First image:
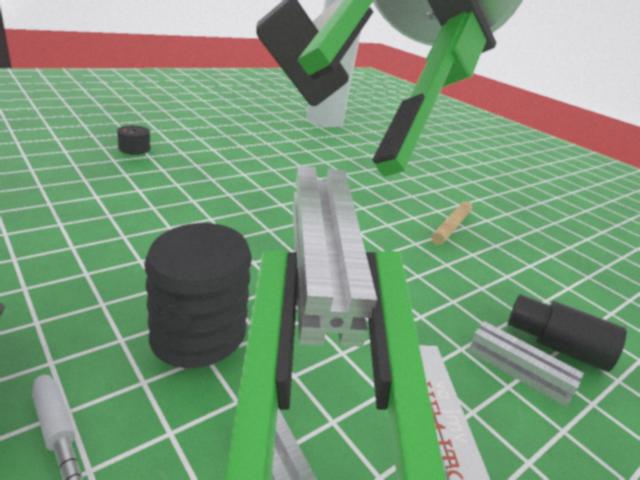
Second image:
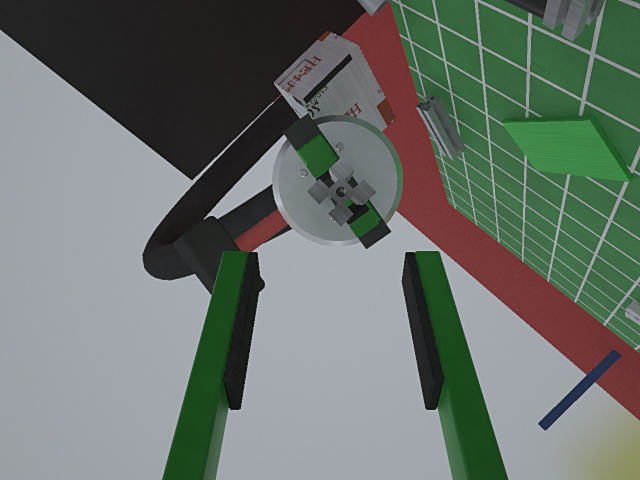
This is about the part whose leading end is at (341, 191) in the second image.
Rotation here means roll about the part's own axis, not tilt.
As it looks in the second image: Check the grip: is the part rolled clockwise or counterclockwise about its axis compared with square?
Counterclockwise
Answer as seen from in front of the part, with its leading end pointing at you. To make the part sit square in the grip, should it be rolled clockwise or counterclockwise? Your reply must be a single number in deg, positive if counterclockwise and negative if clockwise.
-9
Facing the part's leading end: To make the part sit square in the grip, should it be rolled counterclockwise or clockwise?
Clockwise
